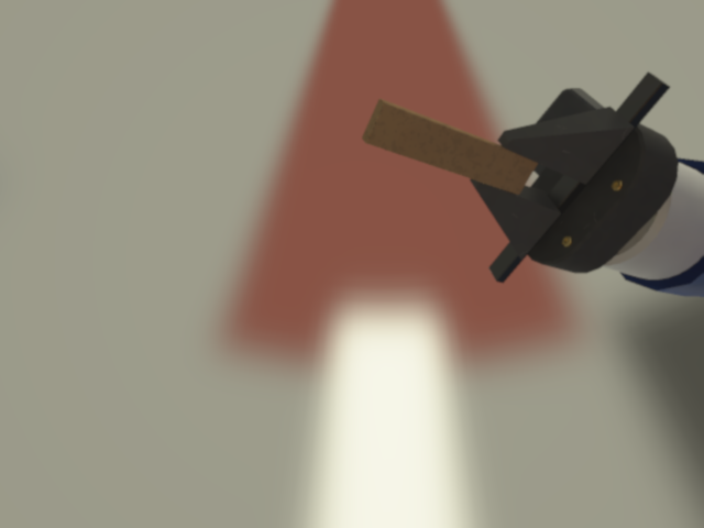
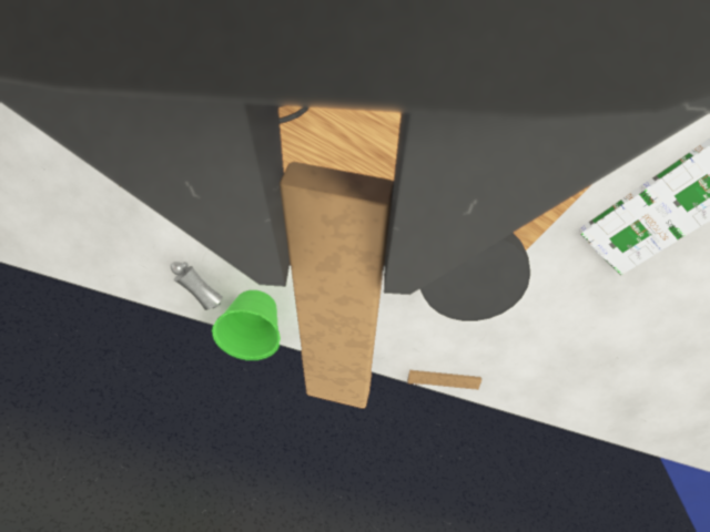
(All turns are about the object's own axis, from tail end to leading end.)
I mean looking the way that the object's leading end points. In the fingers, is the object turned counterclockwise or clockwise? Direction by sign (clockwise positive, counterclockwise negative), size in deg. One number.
10
